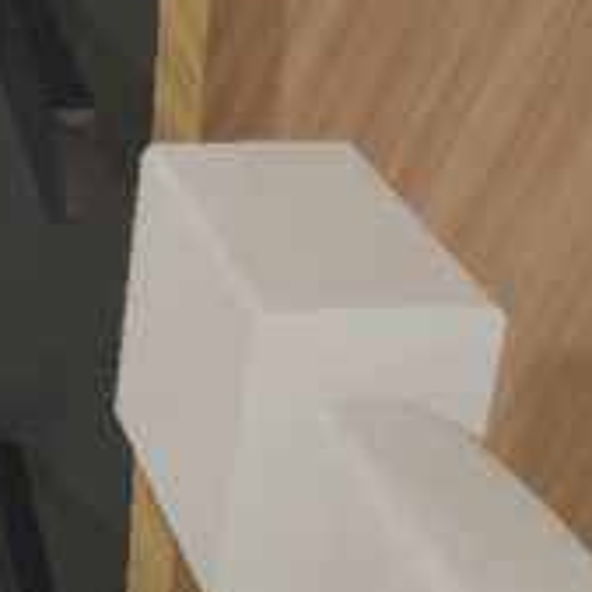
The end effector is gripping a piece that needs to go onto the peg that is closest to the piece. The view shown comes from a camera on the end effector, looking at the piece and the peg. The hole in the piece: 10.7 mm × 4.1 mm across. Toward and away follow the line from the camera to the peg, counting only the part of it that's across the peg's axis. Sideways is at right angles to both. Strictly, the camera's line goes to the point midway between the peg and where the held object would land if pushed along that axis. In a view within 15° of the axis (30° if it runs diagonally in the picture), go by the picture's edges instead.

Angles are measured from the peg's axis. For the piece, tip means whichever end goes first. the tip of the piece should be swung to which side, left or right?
right
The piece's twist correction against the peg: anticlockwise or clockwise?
The twist correction is anticlockwise.
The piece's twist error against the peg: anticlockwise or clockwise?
The twist error is clockwise.
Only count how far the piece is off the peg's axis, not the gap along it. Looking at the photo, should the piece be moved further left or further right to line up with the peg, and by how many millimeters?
Further left, 7.2 mm
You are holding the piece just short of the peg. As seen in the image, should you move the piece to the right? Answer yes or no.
No
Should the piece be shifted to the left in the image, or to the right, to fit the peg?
It should be shifted to the left.
